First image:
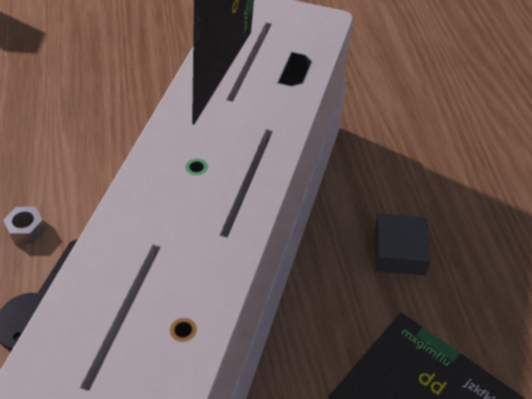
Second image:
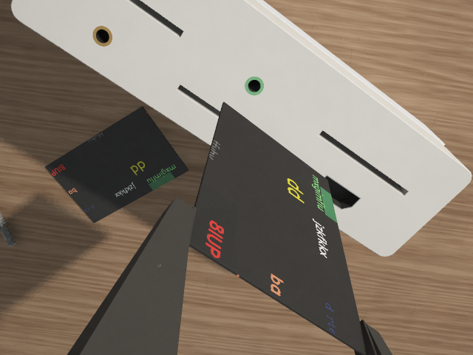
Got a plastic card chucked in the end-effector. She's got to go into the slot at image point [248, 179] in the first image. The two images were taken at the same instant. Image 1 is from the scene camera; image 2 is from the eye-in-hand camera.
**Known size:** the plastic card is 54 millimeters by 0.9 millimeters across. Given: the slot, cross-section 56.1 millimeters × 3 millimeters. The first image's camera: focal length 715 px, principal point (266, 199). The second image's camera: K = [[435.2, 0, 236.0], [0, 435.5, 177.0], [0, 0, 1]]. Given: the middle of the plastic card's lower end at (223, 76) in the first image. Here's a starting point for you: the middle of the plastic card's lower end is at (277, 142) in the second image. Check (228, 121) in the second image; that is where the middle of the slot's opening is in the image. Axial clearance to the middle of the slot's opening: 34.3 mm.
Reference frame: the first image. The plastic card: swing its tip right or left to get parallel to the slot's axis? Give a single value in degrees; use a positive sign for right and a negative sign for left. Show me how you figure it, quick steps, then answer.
Tip at (223, 76)
20 mm back along its center line: (226, 31)
If it were straight, that would be at (222, 30)
The difference has a component of 3.8 px right
At about 2.98 px/mm, that's 3.8 / 2.98 = 1.3 mm
Its back end leans asin(1.3 / 20) = 4° that way, so its tip points left
=> 4

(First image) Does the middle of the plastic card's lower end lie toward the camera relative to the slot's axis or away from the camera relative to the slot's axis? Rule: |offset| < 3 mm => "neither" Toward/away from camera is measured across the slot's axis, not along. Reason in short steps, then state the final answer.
The first image: tip at (223, 76), slot at (248, 179)
The second image: tip at (277, 142), slot at (228, 121)
Let g be the gap along the axis, d the offset away from the first image's camera, and s the offset to the right in the first image
s ≈ -8.8 mm
In the first image it looks 37.0 mm out along the axis: 0.66 g + 0.75 d + 0.02 s = 37.0
In the second image it looks 20.4 mm across the axis (right is positive): 0.99 d - 0.13 s = 20.4
Solving: g = 34.2 mm, d = 19.5 mm
=> Away

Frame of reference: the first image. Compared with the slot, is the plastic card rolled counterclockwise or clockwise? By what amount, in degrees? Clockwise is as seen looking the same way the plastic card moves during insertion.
Clockwise, 3°
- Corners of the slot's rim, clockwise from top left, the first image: (266, 129), (273, 130), (227, 237), (219, 235)
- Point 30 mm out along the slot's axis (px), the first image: (248, 122)
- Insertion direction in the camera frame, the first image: [-0.03, 0.64, 0.77]
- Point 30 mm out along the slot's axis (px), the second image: (225, 145)
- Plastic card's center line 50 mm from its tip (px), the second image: (279, 213)
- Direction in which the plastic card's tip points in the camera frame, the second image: [0.07, -0.50, 0.87]
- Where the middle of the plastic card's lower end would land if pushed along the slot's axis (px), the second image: (273, 115)
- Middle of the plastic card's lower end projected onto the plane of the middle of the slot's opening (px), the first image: (225, 142)

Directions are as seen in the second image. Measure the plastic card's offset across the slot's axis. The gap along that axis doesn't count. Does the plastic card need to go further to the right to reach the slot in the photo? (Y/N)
N

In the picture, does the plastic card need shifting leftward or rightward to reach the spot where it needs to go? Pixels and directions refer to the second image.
It needs shifting leftward.
